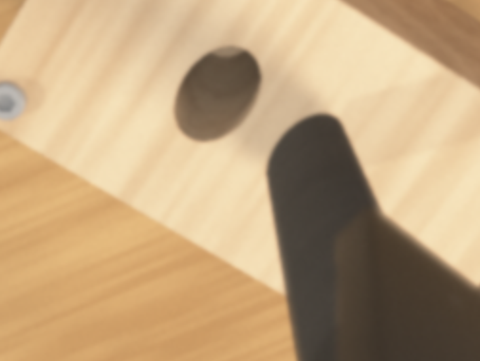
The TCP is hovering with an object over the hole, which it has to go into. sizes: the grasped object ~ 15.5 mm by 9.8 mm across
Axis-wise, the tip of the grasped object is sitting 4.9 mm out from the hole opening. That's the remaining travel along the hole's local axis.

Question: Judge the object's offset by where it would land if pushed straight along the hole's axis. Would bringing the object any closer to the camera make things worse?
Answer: No

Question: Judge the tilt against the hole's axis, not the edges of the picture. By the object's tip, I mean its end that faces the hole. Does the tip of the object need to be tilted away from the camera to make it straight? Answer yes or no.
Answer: no

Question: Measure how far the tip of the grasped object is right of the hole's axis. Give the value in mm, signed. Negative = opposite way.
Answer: 15.0

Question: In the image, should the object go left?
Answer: Yes

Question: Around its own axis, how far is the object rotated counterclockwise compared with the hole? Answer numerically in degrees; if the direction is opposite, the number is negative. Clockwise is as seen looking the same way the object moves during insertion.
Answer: -7

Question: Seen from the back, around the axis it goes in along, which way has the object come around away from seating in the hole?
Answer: Clockwise

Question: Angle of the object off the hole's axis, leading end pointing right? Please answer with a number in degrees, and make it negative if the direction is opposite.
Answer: -4
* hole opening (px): (217, 94)
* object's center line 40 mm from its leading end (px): (330, 239)
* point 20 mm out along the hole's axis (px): (205, 143)
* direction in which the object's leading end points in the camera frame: [-0.10, -0.19, 0.98]
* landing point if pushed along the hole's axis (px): (306, 143)
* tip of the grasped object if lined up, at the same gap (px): (214, 105)
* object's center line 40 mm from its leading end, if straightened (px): (300, 281)
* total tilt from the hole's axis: 10 deg
